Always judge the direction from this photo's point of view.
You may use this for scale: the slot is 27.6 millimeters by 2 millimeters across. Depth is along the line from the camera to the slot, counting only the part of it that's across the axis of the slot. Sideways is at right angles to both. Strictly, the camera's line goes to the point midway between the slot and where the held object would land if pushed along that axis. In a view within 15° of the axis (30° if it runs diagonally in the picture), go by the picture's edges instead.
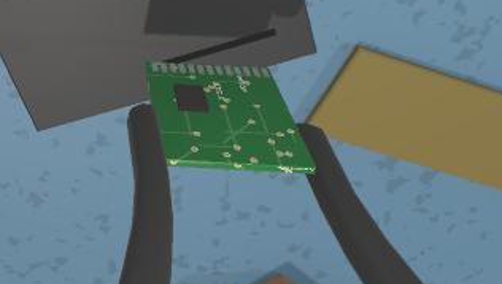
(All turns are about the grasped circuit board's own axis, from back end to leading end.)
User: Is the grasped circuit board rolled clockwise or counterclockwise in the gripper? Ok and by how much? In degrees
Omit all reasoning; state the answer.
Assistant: Counterclockwise, 6°
